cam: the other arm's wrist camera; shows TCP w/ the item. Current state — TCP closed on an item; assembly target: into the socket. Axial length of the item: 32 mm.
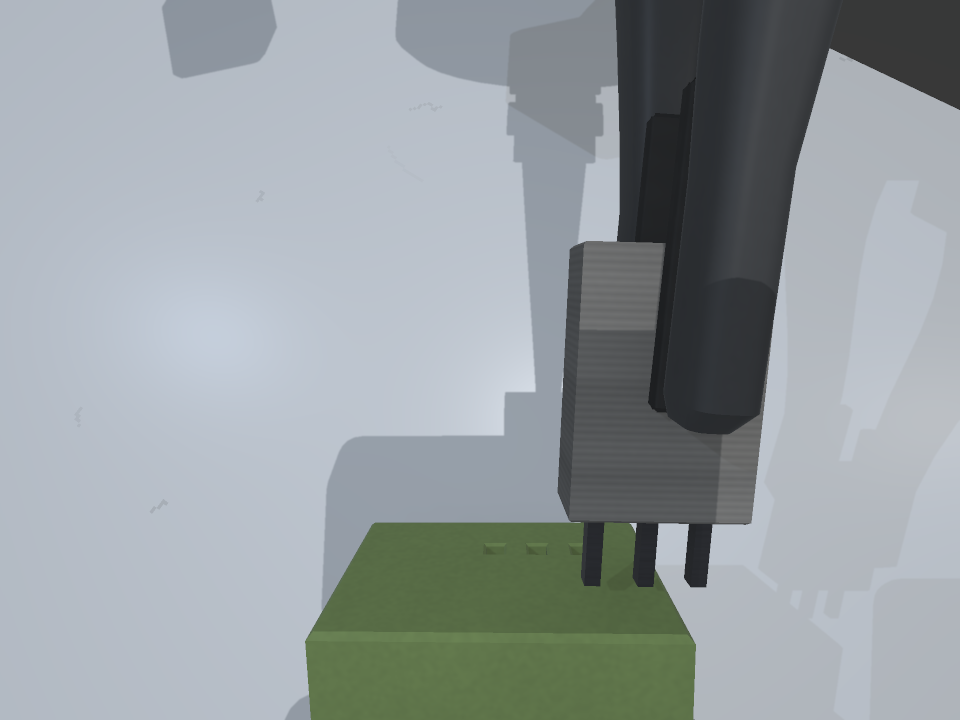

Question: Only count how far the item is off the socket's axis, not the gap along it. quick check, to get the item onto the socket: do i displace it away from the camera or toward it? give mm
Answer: away from the camera, 9 mm
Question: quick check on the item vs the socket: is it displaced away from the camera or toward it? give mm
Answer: toward the camera, 9 mm
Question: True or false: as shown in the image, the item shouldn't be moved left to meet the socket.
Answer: False
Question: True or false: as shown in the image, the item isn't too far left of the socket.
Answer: True
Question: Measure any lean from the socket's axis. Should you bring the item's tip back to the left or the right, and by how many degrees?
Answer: The right, 3°
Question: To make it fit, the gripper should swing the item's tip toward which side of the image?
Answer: Right
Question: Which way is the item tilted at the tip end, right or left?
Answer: Left
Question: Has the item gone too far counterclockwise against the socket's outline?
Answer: Yes
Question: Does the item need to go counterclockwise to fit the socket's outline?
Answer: No
